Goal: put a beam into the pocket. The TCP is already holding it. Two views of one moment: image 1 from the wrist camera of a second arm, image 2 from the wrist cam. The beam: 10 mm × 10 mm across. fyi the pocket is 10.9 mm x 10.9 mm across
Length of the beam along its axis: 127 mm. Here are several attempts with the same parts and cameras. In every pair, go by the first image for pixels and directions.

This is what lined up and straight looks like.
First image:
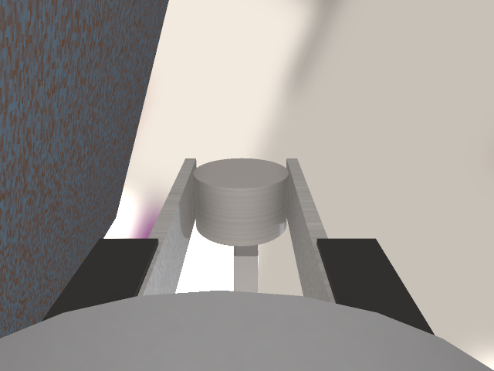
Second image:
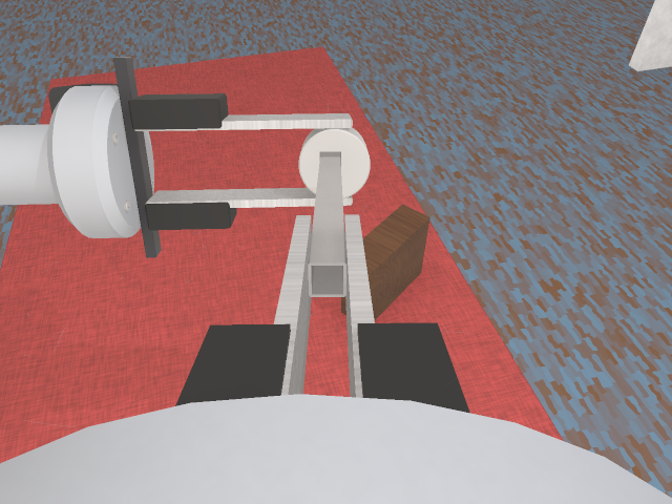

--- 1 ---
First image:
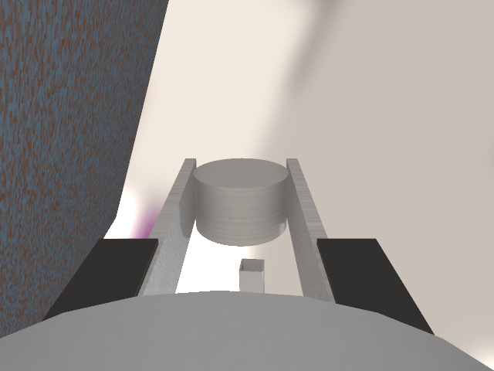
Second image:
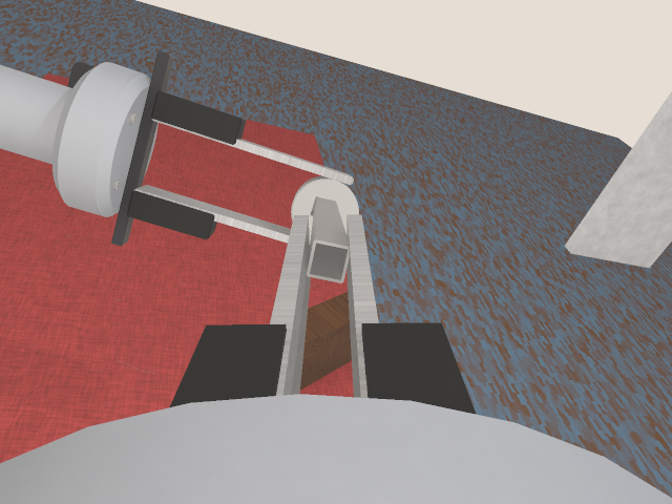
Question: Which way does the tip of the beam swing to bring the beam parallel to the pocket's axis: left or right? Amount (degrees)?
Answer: right, 1.2°
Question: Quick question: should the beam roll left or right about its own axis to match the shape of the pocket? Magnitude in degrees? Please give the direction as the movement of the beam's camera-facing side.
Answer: right, 6.0°
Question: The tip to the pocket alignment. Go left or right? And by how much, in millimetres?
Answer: left, 3 mm
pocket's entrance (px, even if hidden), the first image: [245, 227]
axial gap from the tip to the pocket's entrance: 18 mm

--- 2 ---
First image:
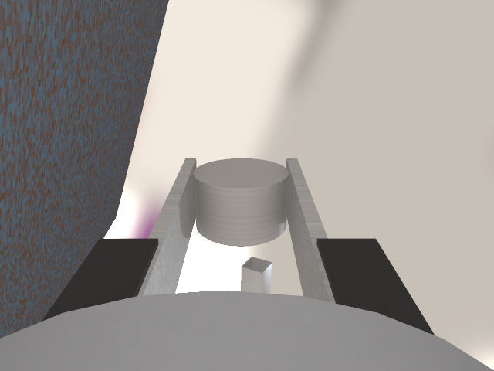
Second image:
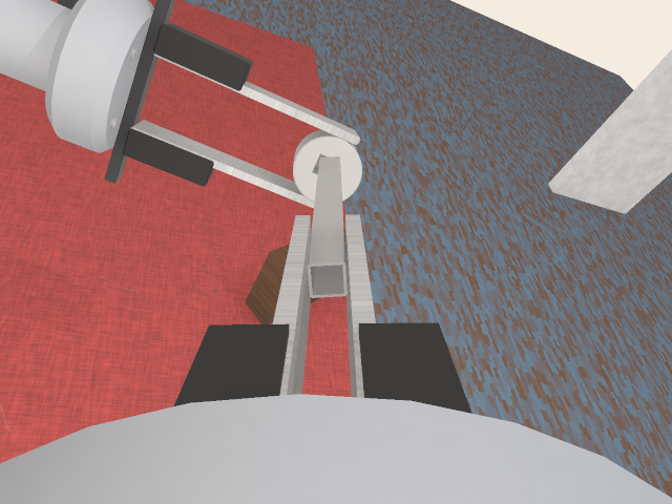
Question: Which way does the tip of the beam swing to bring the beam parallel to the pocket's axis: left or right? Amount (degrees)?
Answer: left, 1.2°
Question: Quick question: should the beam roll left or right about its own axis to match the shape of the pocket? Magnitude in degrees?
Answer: right, 27.9°
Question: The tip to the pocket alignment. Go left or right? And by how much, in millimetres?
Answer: left, 5 mm
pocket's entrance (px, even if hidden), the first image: [245, 227]
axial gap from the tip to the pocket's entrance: 17 mm

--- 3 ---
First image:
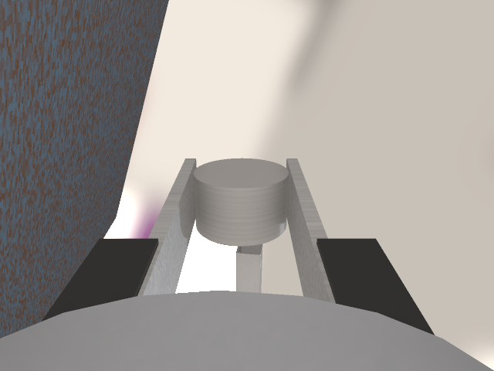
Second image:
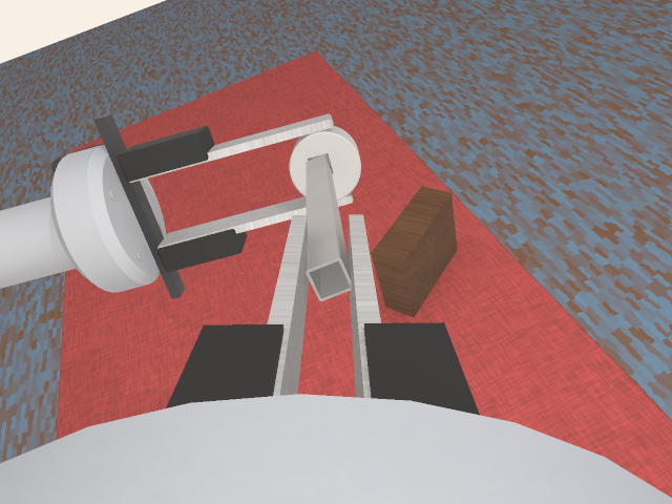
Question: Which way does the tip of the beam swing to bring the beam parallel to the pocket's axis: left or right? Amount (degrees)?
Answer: left, 0.6°
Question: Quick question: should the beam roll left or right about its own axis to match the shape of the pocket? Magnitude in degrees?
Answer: right, 7.5°
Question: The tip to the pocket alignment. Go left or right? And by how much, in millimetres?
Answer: left, 2 mm
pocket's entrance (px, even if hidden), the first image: [245, 227]
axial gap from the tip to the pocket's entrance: 9 mm
